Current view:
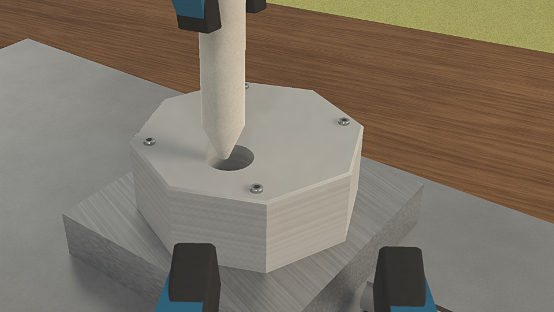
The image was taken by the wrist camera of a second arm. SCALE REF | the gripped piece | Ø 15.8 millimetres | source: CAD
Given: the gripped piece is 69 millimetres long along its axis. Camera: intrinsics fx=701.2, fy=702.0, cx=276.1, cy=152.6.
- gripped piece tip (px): (223, 156)
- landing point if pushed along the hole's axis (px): (223, 161)
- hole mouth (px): (229, 157)
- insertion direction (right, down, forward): [-0.02, 0.84, 0.54]

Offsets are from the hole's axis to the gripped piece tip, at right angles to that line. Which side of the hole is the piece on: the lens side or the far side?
the lens side

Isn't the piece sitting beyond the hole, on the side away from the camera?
No
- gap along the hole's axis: 2 mm
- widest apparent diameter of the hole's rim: 49 px
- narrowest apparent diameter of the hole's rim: 26 px
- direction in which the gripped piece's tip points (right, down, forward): [-0.03, 0.85, 0.52]

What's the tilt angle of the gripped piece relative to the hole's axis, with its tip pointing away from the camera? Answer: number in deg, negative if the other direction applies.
-1.0
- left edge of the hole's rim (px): (205, 157)
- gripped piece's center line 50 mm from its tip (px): (222, 30)
